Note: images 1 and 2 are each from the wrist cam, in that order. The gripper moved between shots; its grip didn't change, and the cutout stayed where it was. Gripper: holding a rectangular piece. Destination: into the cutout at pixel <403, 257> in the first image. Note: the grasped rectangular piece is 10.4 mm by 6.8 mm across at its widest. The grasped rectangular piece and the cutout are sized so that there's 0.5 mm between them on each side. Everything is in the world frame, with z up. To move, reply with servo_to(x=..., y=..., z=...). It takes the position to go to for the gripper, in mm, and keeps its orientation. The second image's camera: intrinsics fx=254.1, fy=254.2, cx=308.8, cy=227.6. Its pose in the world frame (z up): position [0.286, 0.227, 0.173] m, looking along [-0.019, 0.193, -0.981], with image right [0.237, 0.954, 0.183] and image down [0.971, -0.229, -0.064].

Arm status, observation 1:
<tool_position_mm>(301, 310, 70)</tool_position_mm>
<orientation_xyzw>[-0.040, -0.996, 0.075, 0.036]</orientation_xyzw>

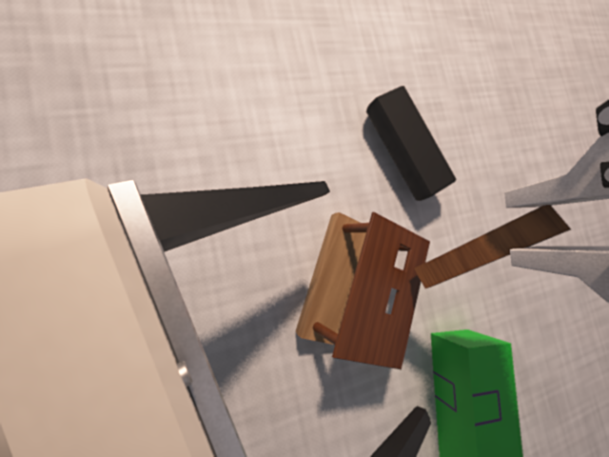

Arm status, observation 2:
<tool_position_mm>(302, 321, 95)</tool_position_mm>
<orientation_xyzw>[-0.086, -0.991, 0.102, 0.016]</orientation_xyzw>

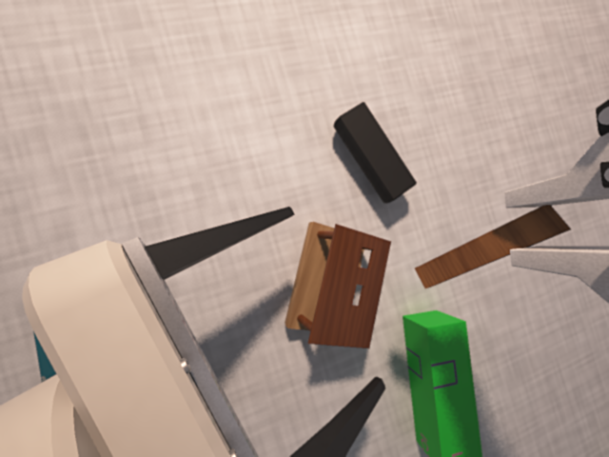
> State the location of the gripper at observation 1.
(301, 310, 70)

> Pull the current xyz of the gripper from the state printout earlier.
(302, 321, 95)
